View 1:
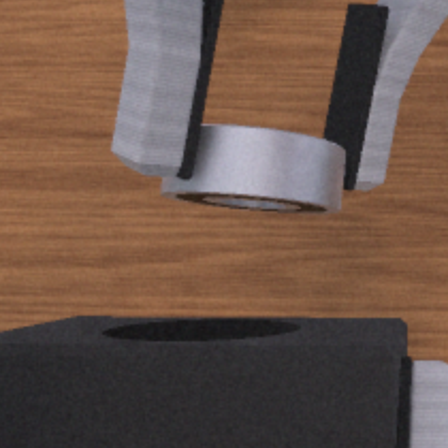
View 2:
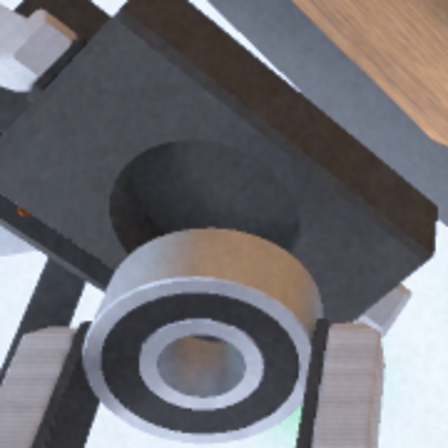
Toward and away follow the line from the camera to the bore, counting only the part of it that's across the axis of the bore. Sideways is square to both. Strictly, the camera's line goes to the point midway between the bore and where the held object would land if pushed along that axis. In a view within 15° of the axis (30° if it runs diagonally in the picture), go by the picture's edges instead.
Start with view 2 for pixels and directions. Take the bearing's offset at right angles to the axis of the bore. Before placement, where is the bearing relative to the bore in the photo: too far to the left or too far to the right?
It's too far to the right.
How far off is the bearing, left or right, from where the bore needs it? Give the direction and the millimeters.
6.9 mm right
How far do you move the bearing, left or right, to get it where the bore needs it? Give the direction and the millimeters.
6.9 mm left
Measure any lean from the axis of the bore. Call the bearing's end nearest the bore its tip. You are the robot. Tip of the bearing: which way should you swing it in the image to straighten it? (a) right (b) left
a
